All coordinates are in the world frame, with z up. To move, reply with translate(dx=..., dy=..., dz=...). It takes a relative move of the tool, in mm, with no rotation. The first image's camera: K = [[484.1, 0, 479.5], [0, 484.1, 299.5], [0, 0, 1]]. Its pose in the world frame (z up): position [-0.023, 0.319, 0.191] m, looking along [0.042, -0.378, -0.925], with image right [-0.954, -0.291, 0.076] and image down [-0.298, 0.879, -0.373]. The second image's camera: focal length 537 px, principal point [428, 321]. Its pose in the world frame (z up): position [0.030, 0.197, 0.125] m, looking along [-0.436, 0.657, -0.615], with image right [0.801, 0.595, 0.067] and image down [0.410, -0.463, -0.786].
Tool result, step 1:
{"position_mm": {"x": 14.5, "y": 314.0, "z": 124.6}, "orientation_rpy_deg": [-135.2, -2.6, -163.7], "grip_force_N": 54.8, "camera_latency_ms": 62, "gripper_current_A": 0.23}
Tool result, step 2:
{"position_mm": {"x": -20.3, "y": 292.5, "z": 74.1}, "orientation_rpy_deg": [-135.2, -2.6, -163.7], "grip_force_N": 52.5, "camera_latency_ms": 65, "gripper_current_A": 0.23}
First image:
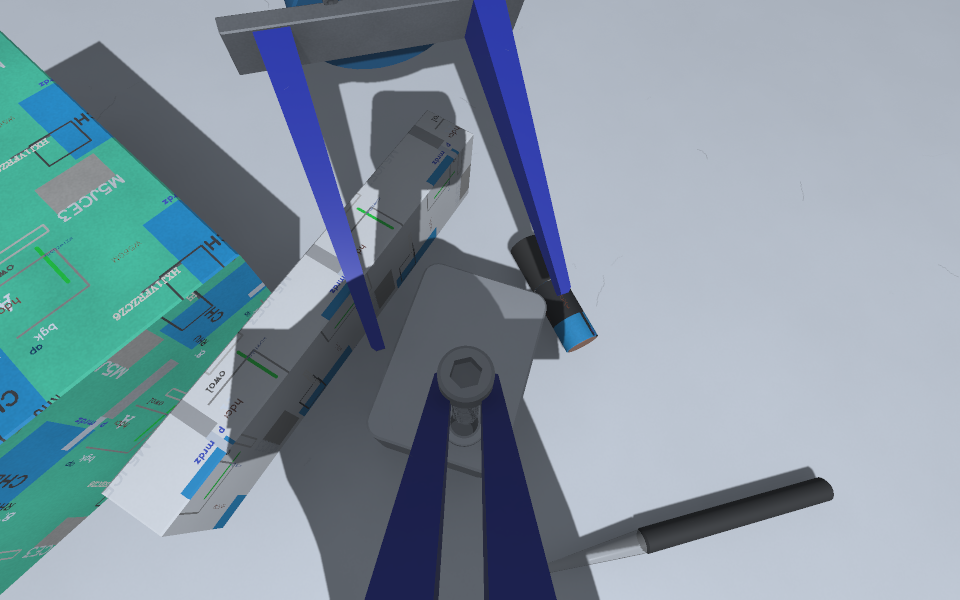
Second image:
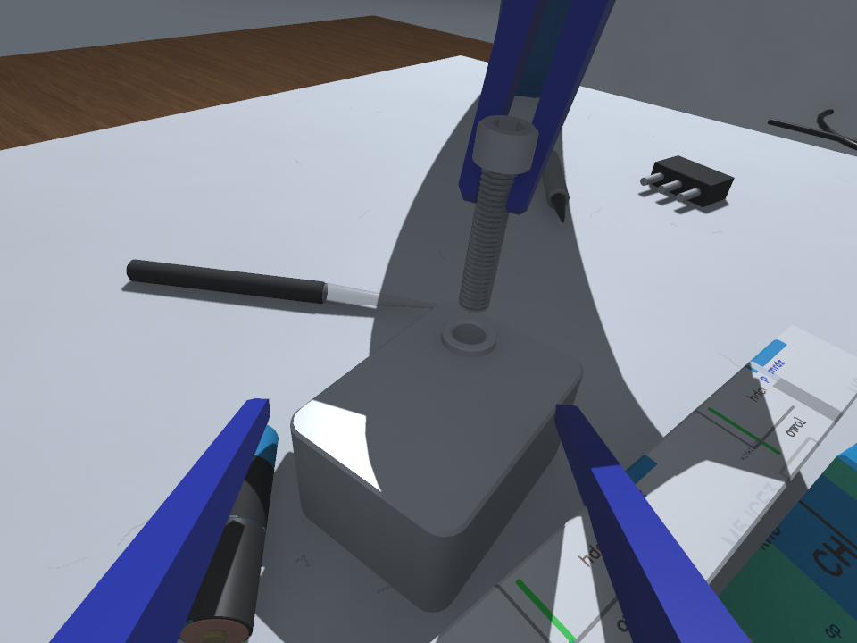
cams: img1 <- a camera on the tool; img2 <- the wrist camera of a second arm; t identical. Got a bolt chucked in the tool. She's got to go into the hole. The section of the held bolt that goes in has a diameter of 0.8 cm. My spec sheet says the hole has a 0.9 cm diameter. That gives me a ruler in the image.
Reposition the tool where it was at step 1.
translate(dx=34.8, dy=21.5, dz=50.5)
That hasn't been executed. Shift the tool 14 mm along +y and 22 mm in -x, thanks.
translate(dx=-22.0, dy=14.0, dz=0.0)
